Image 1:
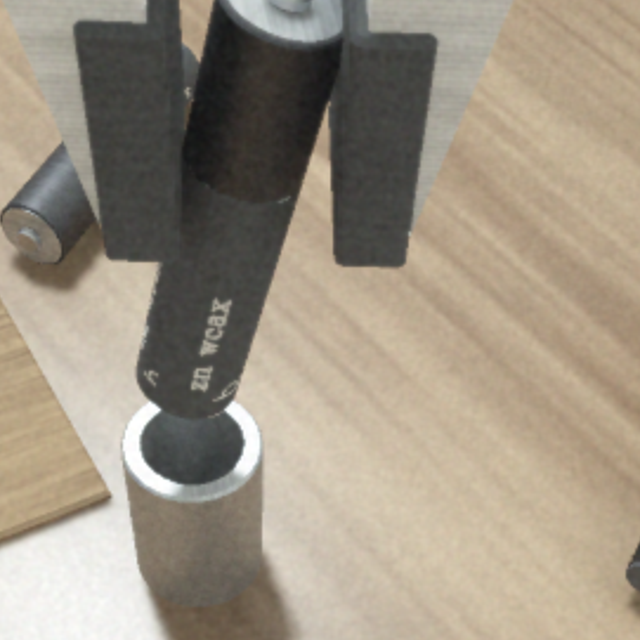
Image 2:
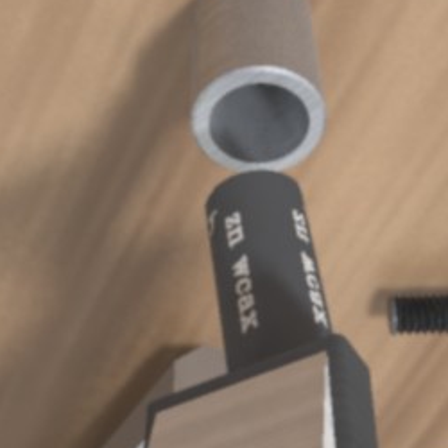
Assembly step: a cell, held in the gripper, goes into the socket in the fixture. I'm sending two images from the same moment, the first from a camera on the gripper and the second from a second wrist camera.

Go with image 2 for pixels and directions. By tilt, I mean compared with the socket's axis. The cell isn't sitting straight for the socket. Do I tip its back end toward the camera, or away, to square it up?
Toward
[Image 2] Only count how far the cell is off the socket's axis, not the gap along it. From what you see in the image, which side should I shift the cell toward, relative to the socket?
The right
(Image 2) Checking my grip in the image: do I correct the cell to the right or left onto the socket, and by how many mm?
Right, 1.2 mm
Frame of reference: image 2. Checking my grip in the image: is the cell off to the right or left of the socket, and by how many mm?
Left, 1.2 mm
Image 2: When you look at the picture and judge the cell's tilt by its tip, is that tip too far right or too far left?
The tip is too far left.
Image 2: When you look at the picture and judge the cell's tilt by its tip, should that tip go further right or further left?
The tip should go further right.
